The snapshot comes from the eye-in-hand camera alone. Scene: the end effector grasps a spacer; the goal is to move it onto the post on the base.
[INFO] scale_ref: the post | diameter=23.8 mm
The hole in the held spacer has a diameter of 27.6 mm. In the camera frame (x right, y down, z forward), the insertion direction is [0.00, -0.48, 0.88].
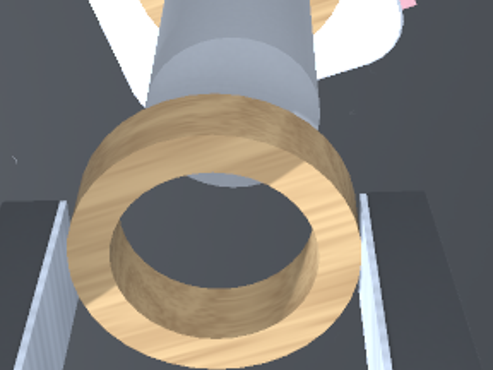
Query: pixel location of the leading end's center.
(217, 212)
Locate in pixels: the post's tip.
(232, 115)
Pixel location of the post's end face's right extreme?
(319, 119)
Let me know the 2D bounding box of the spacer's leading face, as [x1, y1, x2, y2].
[78, 92, 354, 317]
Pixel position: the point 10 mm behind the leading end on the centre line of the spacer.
(214, 257)
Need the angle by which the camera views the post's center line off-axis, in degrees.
31.3
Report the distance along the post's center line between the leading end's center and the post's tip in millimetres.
3.0 mm
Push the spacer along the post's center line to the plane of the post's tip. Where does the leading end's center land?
(217, 199)
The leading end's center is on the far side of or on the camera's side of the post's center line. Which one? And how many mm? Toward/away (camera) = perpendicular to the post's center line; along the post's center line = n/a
14.1 mm to the far side
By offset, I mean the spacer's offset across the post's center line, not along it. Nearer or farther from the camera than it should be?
farther
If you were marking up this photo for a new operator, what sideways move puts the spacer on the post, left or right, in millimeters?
Right, 1.4 mm
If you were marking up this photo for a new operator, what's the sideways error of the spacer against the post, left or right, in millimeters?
Left, 1.4 mm
